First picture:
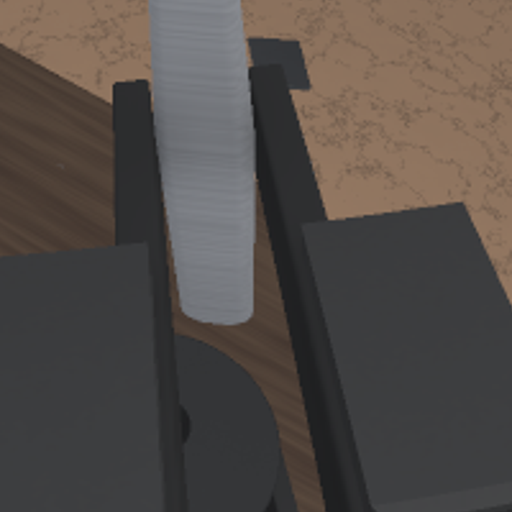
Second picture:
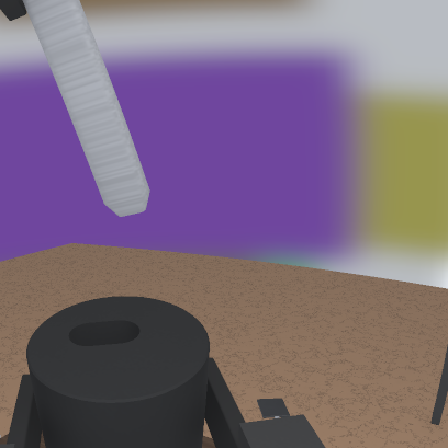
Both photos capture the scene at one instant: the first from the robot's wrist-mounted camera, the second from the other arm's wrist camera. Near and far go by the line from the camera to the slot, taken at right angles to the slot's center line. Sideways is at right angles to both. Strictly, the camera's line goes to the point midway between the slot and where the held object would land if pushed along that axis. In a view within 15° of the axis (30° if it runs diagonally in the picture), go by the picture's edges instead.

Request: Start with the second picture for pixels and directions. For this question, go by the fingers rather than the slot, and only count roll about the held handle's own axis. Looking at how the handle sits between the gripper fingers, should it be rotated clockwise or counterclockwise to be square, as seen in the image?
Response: Counterclockwise
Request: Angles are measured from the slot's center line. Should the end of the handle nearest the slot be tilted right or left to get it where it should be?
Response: left
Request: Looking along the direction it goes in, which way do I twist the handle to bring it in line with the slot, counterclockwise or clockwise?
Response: Twist it 19° counterclockwise.
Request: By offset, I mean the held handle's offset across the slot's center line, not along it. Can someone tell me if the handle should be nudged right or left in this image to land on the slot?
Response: It should be nudged left.
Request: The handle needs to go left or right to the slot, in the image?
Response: Left
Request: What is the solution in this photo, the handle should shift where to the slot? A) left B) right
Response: A
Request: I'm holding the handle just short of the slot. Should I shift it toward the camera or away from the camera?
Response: I should shift it toward the camera.
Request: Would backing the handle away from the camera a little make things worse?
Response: Yes
